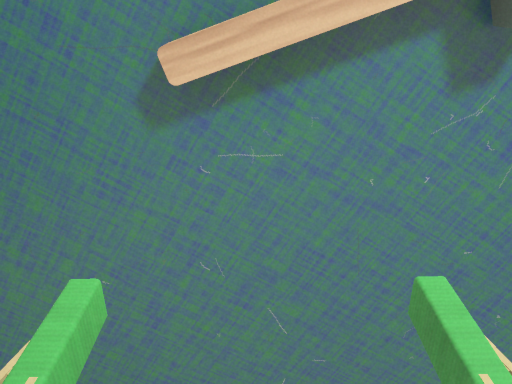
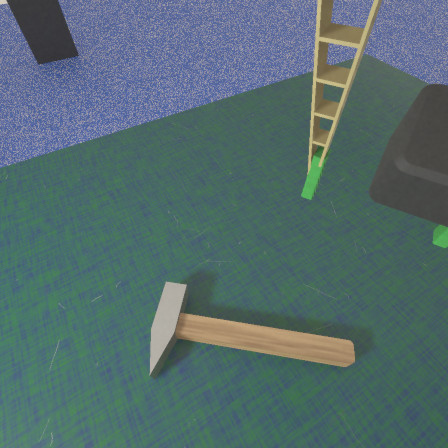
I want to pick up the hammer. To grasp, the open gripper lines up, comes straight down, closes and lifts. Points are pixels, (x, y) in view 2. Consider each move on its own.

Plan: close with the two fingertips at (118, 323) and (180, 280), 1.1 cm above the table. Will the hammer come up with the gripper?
No

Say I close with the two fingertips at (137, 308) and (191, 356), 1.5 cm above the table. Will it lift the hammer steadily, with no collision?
Yes

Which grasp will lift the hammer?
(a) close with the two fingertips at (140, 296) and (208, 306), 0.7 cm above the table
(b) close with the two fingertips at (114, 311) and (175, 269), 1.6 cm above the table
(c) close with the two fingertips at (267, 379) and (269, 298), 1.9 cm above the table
(a)
